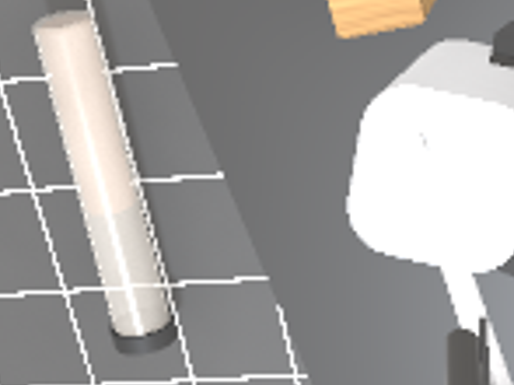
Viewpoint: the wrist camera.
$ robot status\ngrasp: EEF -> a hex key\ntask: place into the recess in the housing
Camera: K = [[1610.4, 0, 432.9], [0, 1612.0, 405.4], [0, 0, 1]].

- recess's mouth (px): [412, 145]
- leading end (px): [410, 139]
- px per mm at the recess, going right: 8.1
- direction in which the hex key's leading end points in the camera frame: [-0.18, -0.62, 0.76]
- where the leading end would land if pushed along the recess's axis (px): [415, 133]
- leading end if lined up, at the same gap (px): [408, 150]
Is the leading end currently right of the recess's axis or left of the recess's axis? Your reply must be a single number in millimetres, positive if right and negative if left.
0.3
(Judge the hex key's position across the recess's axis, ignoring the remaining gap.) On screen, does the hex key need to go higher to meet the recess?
No
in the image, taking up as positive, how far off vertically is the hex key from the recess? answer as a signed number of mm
+1.4 mm
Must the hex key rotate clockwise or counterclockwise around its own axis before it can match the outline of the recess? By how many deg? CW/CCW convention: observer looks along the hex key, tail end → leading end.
Hard to tell from this view: probably between 11.0° clockwise and 20.0° counterclockwise. A closer look or another angle would help.
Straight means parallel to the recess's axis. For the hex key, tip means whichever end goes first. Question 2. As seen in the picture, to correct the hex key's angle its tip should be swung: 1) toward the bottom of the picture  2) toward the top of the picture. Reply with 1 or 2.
1
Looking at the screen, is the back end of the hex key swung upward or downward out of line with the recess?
downward
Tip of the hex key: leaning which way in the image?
Left
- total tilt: 26.6°
